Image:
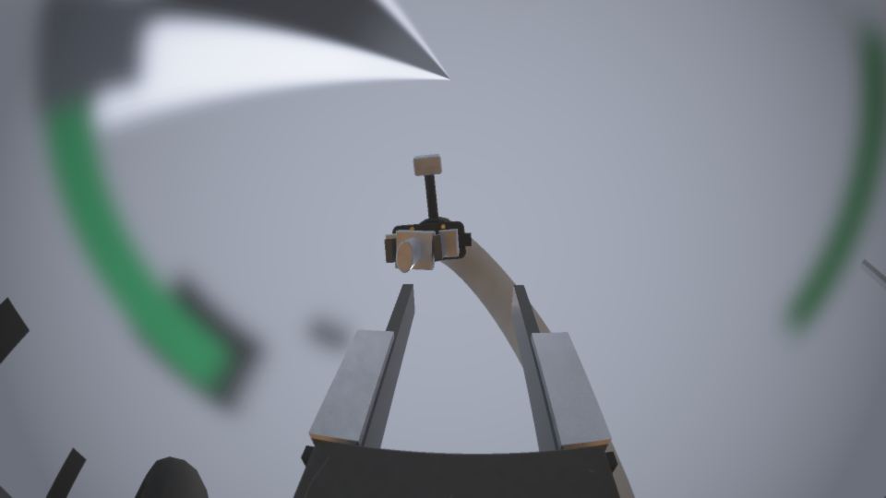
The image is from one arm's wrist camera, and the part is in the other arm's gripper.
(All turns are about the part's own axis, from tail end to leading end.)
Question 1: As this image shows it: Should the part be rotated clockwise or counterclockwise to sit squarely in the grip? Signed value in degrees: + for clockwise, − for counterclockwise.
-6

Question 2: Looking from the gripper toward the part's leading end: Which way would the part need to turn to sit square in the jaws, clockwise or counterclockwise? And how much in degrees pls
6° clockwise

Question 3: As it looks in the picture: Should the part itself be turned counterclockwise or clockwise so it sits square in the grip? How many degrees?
6° counterclockwise
